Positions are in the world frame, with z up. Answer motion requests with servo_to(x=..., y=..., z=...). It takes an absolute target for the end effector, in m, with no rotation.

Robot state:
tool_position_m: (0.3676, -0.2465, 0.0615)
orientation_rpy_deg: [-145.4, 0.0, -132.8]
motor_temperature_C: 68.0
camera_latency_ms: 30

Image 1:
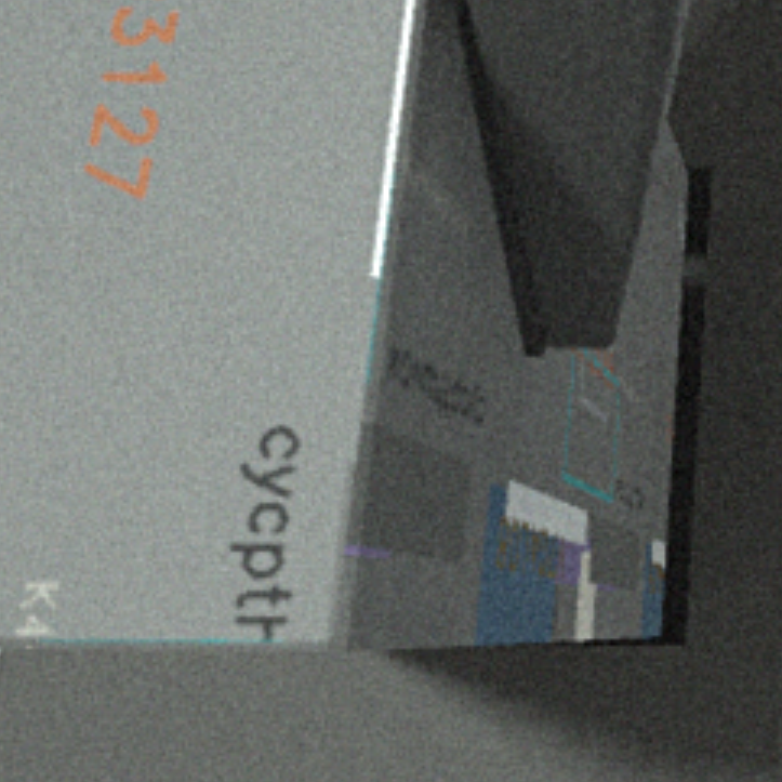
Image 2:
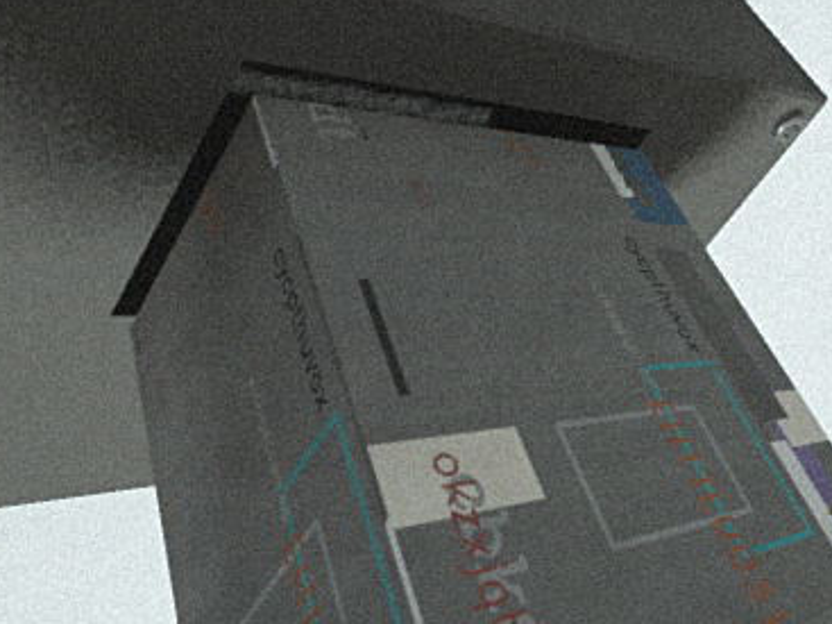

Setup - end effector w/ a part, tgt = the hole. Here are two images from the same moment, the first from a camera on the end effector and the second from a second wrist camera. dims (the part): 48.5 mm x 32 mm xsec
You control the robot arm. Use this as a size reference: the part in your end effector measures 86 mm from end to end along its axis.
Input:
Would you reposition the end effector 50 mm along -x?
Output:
servo_to(x=0.3176, y=-0.2465, z=0.0615)

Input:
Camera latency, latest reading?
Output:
30 ms

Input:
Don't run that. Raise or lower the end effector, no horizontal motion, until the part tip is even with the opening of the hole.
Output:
servo_to(x=0.3676, y=-0.2465, z=0.0602)
